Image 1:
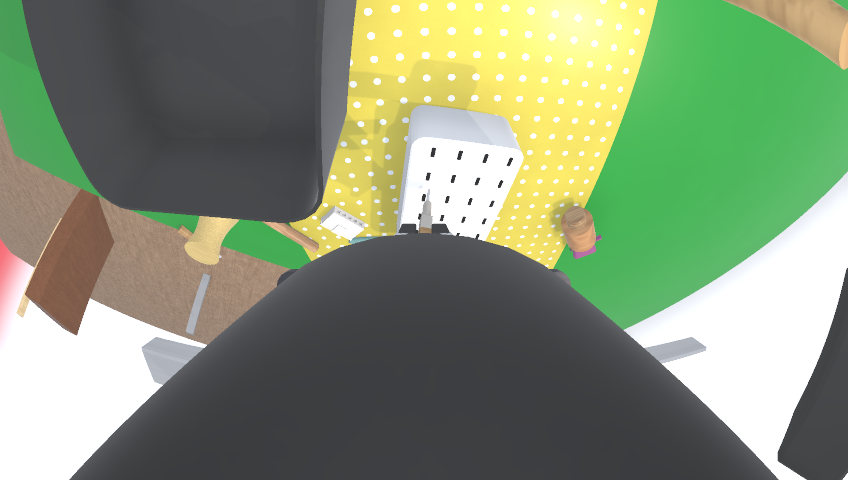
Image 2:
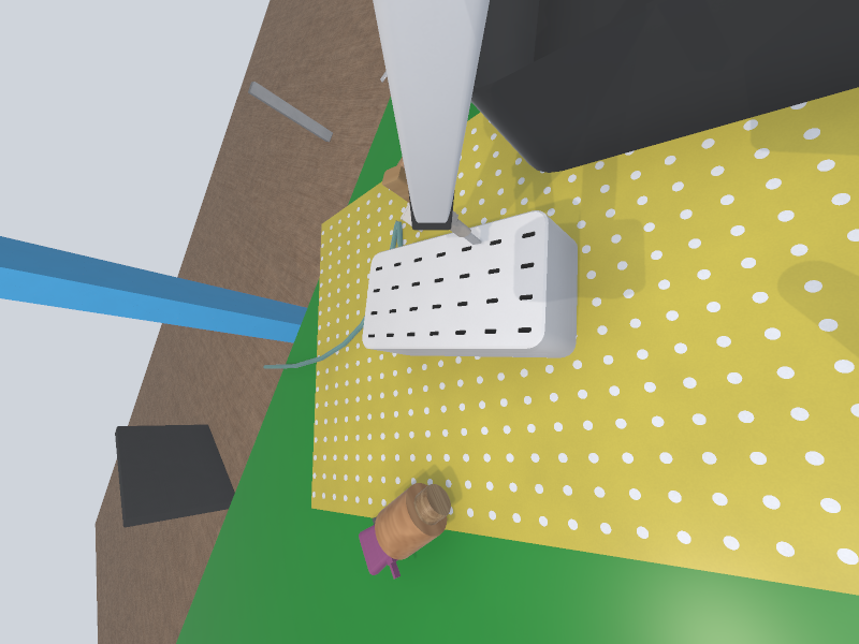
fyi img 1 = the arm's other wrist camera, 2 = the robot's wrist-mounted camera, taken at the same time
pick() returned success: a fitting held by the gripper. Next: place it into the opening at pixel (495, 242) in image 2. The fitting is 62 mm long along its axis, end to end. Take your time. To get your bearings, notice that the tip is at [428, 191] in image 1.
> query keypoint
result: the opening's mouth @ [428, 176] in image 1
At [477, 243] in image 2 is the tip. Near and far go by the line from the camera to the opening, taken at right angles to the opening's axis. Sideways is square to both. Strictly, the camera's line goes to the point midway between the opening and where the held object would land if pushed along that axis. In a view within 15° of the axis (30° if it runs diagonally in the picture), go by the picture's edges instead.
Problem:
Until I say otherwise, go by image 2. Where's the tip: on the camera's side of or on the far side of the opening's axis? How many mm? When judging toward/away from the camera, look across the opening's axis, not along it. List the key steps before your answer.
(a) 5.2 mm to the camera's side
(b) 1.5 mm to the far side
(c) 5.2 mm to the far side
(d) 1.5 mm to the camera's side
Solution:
Image 2: tip at [477, 243], opening at [495, 242]
Image 1: tip at [428, 191], opening at [428, 176]
Let g be the gap along the axis, d the offset away from image 2's camera, and s the offset downward in image 2
s ≈ 5.1 mm
In image 2 it looks 7.7 mm out along the axis: 0.63 g + 0.78 d - 0.02 s = 7.7
In image 1 it looks -0.4 mm across the axis (right is positive): -0.74 d + 0.67 s = -0.4
Solving: g = 6.0 mm, d = 5.2 mm
Answer: c
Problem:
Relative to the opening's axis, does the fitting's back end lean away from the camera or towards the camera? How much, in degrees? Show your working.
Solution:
Tip at [477, 243]
50 mm back along its center line: [412, 191]
If it were straight, that would be at [410, 202]
The difference has a component of 4.6 px away from the camera
At about 1.44 px/mm, that's 4.6 / 1.44 = 3.2 mm
Its back end leans asin(3.2 / 50) = 4° that way, so its tip points towards the camera
Answer: 4° away
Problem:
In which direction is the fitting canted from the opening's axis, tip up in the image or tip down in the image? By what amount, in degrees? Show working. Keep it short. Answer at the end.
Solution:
Tip at [477, 243]
50 mm back along its center line: [412, 191]
If it were straight, that would be at [410, 202]
The difference has a component of 10.4 px up in the image
At about 2.44 px/mm, that's 10.4 / 2.44 = 4.3 mm
Its back end leans asin(4.3 / 50) = 5° that way, so its tip points down in the image
Answer: 5° down
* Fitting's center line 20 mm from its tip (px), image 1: [426, 215]
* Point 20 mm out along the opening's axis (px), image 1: [429, 199]
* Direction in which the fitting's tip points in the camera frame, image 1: [0.07, -0.79, 0.61]
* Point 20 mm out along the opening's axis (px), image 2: [473, 228]
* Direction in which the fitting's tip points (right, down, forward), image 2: [0.65, 0.29, 0.70]
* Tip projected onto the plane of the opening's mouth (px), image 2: [483, 246]
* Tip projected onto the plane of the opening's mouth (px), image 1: [428, 185]
